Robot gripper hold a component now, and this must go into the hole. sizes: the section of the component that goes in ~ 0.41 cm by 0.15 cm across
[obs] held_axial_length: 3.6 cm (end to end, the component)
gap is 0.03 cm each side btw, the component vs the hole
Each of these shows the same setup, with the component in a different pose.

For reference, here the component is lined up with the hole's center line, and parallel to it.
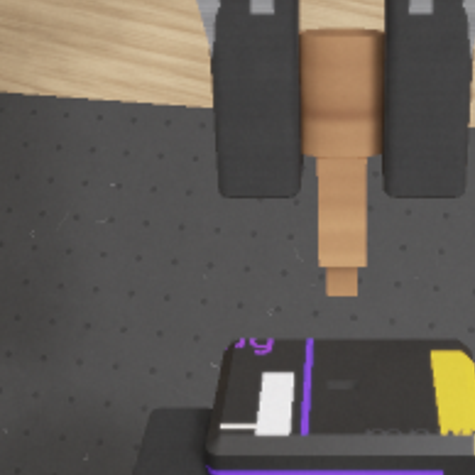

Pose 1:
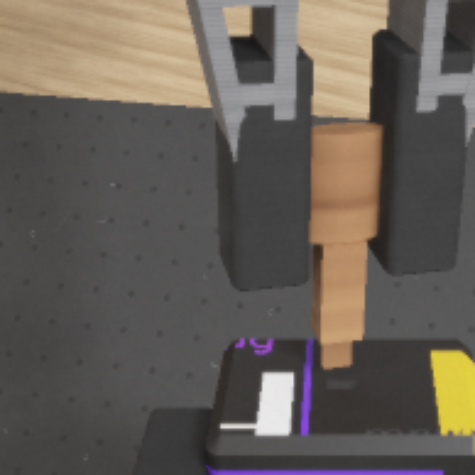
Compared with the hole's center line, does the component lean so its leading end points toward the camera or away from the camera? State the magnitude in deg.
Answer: 0 degrees
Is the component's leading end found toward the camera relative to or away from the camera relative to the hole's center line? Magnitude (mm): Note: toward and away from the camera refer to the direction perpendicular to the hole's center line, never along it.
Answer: away, 2.2 mm
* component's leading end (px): (335, 364)
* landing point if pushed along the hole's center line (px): (335, 376)
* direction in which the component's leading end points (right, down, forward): [-0.04, 0.87, 0.49]

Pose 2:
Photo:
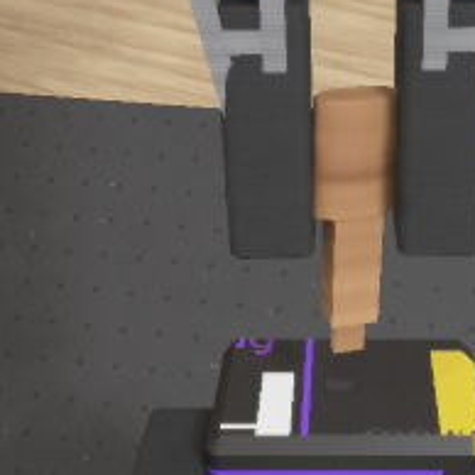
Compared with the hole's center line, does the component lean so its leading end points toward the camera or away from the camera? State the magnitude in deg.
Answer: away, 3 degrees
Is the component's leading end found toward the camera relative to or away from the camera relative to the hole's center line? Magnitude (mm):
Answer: toward, 6.8 mm
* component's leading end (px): (347, 348)
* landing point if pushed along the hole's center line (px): (347, 411)
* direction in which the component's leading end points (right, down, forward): [-0.03, 0.84, 0.54]

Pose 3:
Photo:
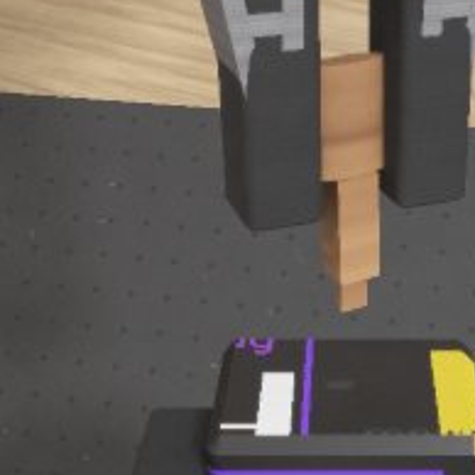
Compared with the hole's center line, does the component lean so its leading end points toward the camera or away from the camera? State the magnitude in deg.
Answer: toward, 1 degree
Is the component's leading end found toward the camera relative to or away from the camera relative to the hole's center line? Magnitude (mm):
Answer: away, 4.8 mm
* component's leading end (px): (351, 307)
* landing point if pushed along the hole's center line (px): (351, 366)
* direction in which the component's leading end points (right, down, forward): [0.02, 0.88, 0.48]
